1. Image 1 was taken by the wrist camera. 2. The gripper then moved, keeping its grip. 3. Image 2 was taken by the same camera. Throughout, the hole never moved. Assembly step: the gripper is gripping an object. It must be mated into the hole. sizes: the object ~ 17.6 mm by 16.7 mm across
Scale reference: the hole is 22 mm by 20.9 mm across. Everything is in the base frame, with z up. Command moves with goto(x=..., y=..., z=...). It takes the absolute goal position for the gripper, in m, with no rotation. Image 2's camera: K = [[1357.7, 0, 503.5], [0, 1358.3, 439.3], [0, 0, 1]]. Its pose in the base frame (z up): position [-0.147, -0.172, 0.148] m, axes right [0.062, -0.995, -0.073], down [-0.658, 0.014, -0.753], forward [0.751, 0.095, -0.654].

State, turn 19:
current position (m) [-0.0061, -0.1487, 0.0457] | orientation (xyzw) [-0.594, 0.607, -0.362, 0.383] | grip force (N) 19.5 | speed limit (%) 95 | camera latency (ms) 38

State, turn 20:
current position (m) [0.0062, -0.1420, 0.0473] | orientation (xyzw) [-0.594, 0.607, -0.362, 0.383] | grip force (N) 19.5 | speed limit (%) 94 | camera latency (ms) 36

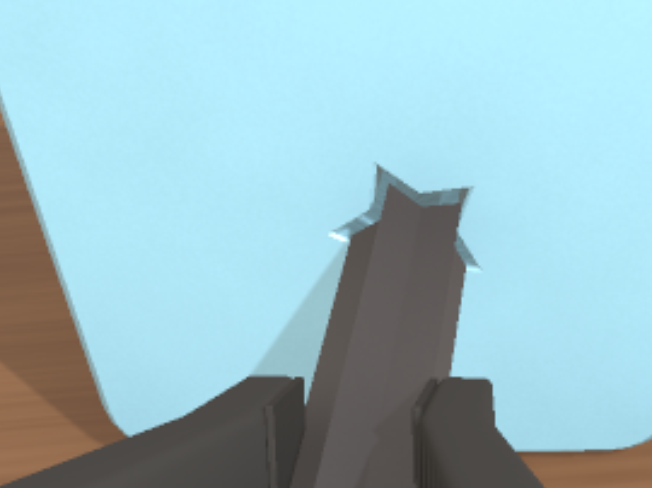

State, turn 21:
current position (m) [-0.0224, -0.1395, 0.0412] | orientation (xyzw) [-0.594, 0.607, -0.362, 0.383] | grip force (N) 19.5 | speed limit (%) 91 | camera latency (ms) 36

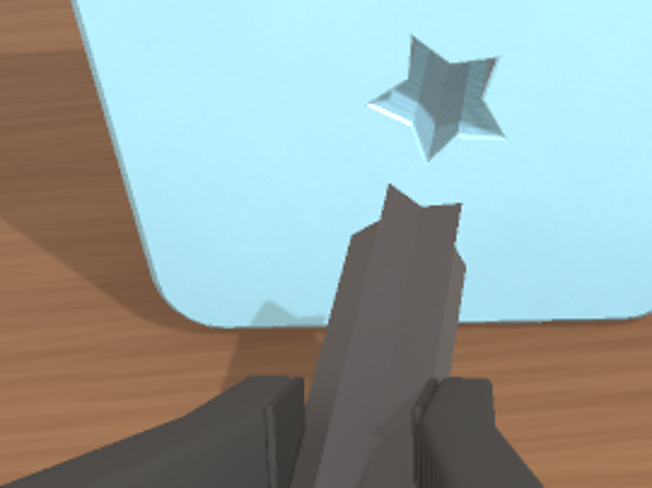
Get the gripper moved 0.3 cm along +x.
goto(x=-0.0194, y=-0.1395, z=0.0412)
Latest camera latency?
36 ms
